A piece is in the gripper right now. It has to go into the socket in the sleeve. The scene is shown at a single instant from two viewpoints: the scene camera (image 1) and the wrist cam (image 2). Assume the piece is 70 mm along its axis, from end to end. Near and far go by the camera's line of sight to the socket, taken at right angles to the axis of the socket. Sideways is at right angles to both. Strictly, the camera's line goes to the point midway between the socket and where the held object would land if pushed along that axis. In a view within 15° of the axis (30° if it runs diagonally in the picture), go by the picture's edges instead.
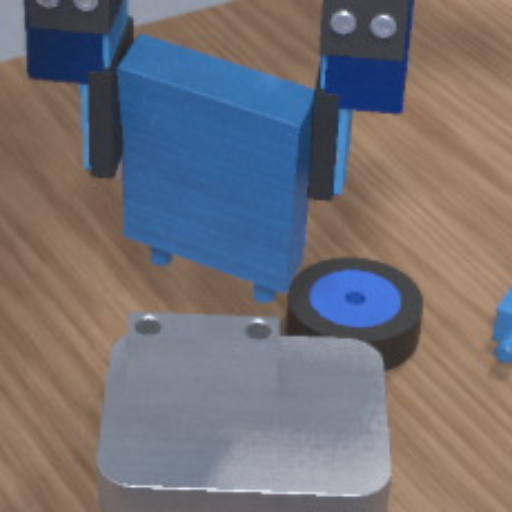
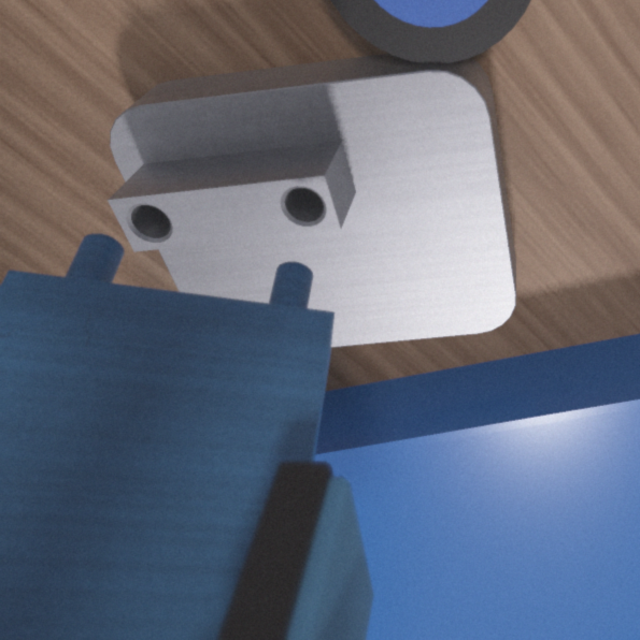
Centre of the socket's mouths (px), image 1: (203, 327)
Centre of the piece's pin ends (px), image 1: (212, 276)
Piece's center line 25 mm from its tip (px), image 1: (214, 212)
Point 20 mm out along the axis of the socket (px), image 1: (204, 263)
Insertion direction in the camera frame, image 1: [-0.01, 0.81, 0.59]
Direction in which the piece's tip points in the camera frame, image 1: [0.00, 0.62, 0.79]
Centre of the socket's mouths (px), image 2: (225, 215)
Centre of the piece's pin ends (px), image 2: (202, 257)
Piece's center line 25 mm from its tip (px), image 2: (157, 397)
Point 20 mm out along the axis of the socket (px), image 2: (181, 279)
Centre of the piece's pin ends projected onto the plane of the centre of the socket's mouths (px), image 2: (235, 210)
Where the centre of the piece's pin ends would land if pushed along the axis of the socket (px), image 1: (211, 325)
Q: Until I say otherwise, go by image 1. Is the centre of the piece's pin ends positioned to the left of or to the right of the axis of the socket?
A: Right
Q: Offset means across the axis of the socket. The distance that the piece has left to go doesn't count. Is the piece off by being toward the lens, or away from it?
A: Away from the lens, 1 mm.
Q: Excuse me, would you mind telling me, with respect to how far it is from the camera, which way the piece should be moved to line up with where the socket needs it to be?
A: Nearer the camera
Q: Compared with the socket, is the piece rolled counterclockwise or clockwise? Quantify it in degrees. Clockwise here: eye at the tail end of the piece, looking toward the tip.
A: 21.4° clockwise
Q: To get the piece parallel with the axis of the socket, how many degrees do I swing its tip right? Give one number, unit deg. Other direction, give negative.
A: -0.1
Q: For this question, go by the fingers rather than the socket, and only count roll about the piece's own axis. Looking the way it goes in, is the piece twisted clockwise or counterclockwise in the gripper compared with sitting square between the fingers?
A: It's twisted clockwise in the gripper.
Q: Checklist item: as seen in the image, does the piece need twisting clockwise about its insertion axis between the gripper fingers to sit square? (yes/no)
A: No
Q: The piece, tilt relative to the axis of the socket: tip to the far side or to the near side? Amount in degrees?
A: 15.8° to the far side
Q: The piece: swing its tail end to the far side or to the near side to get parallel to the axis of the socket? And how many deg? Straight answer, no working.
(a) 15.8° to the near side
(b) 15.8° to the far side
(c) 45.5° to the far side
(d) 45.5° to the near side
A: b
